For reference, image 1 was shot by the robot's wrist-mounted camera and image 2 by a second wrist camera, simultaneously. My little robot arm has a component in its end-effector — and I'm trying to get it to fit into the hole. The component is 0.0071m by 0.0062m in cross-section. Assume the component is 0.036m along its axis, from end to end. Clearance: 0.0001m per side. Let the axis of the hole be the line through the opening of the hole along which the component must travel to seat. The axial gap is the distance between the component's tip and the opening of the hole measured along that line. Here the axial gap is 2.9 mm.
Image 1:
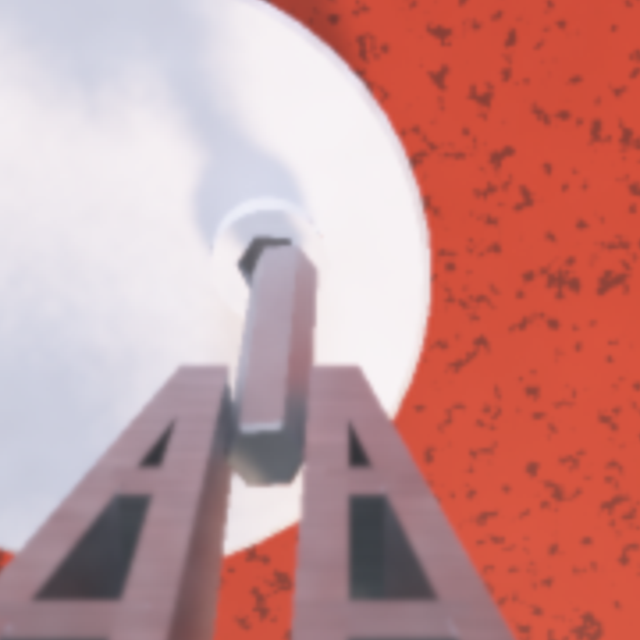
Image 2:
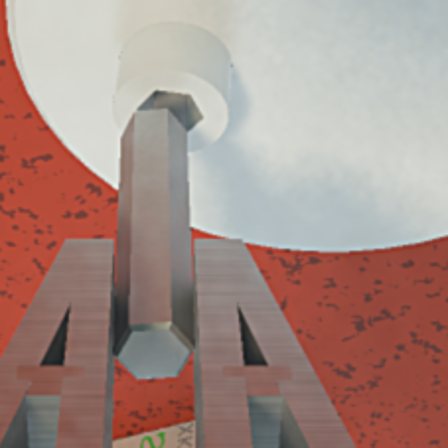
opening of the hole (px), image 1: (270, 266)
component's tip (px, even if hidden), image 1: (285, 270)
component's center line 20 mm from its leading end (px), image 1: (275, 363)
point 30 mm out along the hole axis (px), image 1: (280, 337)
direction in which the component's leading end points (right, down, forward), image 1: [0.00, -0.46, 0.89]
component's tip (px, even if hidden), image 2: (153, 132)
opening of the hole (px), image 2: (170, 113)
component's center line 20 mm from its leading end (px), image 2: (153, 244)
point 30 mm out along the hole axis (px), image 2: (143, 338)
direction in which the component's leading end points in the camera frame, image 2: [0.00, -0.56, 0.83]
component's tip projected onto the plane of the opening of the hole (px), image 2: (156, 113)
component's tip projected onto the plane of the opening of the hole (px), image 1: (284, 265)

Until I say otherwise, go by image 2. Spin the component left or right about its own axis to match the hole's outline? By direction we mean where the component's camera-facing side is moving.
right

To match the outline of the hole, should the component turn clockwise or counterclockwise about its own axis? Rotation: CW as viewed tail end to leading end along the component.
clockwise

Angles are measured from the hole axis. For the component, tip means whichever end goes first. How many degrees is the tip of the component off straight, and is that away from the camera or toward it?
14°, away from the camera

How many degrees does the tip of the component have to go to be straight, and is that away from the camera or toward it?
14°, toward the camera

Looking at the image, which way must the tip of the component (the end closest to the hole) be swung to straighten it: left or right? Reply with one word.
right

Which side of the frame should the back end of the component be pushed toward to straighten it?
Left

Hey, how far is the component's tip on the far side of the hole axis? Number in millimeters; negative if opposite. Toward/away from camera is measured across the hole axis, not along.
0.2

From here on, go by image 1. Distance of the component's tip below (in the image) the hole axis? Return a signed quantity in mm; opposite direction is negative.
-0.1

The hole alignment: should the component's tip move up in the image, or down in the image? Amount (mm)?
0.1 mm down
